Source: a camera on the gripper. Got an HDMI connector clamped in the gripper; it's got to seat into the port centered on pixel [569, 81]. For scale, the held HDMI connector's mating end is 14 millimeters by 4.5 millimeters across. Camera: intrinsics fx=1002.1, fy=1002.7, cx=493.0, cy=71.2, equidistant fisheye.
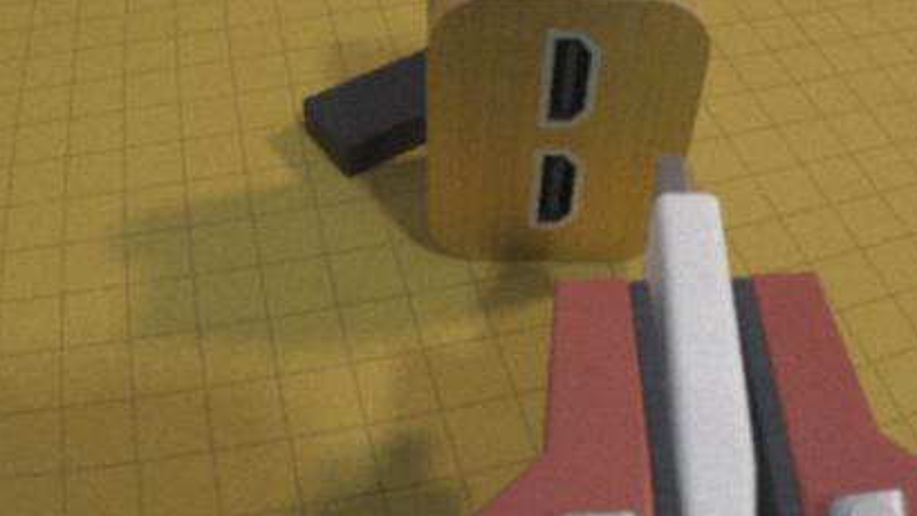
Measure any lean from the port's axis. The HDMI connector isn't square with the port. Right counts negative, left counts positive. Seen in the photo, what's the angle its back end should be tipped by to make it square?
-3°
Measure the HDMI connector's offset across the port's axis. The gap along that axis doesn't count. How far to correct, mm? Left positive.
11 mm
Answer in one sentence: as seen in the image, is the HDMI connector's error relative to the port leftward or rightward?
Its error is rightward.
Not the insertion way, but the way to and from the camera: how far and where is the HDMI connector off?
3 mm too far from the camera
